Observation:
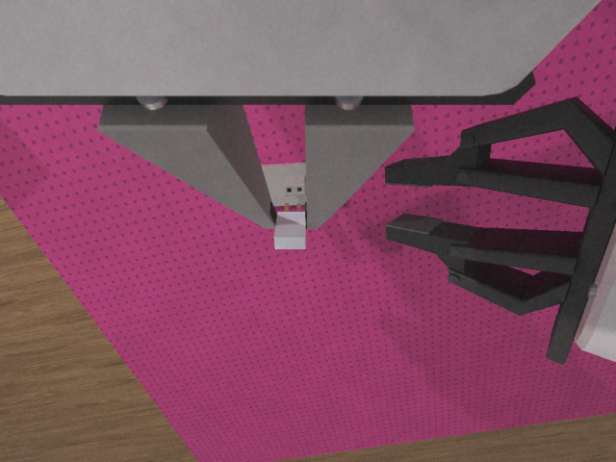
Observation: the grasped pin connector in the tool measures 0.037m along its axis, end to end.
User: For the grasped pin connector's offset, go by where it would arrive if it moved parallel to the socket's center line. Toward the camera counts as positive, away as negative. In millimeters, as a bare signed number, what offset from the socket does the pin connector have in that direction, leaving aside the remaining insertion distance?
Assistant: -2.6
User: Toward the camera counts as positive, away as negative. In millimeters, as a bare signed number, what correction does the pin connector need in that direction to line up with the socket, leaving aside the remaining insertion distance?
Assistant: 2.6
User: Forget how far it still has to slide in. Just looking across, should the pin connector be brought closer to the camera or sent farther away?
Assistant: closer
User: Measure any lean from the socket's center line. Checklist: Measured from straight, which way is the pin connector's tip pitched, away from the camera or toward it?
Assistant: The tip is pitched 17° toward the camera.
